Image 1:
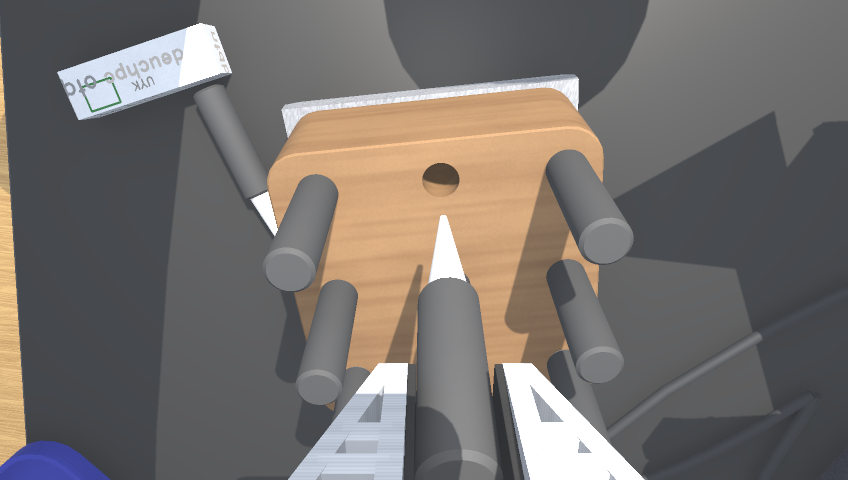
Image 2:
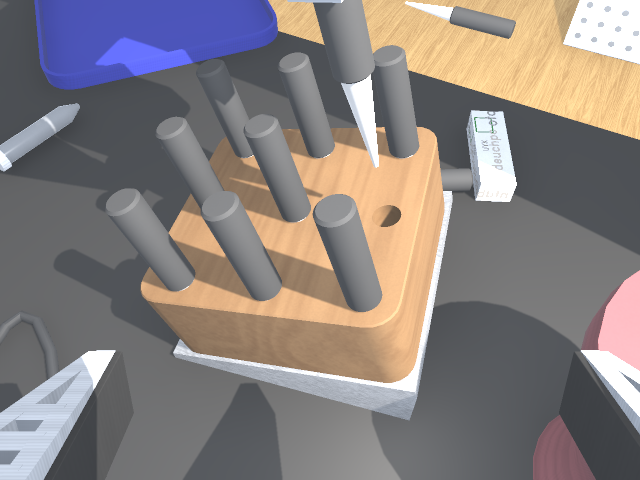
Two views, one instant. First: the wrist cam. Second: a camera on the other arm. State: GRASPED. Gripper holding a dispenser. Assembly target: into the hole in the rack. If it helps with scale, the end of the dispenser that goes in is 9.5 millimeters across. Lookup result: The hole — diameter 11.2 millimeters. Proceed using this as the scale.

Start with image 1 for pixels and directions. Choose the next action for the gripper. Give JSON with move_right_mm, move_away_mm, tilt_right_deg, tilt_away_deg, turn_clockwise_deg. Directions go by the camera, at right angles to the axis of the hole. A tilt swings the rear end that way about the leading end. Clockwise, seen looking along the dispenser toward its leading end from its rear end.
{"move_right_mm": -0.1, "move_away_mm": 0.7, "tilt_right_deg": 0, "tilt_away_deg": 0, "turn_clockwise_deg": 0}
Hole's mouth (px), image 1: (440, 180)
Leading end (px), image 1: (443, 218)
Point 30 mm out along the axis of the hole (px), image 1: (443, 227)
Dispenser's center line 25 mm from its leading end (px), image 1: (446, 269)
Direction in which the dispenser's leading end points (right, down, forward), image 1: [0.00, -0.49, 0.87]
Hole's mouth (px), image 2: (386, 215)
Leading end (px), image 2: (376, 165)
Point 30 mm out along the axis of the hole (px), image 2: (372, 157)
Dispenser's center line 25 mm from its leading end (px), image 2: (362, 106)
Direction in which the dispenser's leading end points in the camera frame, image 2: [0.25, 0.63, 0.73]
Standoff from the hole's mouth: 26 mm
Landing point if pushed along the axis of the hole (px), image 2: (388, 216)
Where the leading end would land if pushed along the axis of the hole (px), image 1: (440, 177)
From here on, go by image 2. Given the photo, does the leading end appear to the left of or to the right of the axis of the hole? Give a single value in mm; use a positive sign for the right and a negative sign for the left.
+1
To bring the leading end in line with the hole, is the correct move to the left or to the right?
Left
